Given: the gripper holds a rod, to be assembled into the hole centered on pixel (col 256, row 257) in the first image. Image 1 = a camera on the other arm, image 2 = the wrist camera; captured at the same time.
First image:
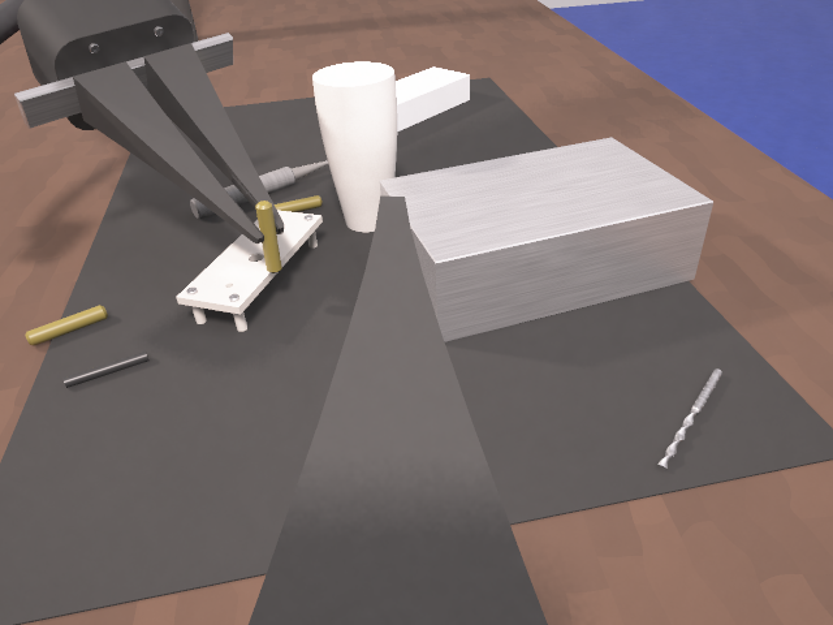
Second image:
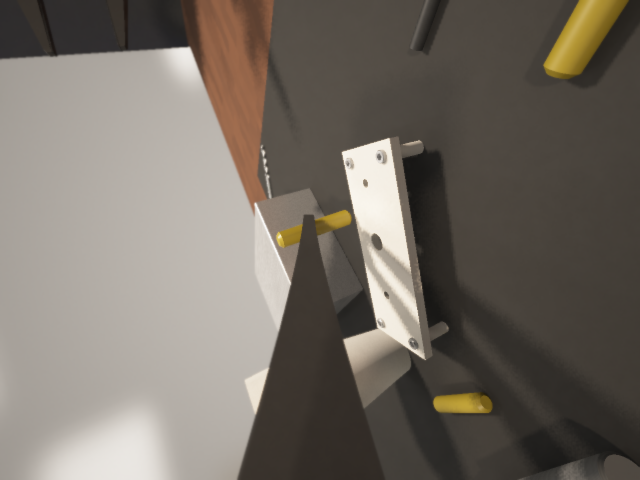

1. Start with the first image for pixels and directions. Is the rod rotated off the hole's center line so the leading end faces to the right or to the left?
left

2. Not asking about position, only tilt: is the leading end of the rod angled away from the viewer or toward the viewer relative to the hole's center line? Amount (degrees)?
0°

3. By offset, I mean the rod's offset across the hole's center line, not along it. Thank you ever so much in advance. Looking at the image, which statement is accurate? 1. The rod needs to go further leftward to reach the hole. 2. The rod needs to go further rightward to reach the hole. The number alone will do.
1

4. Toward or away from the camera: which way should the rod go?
Away from the camera

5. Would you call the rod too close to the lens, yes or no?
Yes
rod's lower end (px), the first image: [274, 270]
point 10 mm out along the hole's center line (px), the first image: [252, 240]
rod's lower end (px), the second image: [348, 216]
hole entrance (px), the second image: [376, 242]
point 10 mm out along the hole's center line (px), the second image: [357, 249]
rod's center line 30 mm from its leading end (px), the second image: [292, 236]
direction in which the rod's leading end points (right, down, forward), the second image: [0.89, -0.32, 0.32]
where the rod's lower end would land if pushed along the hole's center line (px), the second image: [351, 215]
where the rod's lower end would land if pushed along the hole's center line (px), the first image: [275, 273]

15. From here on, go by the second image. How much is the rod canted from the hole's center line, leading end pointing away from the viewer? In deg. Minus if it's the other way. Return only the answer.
-2
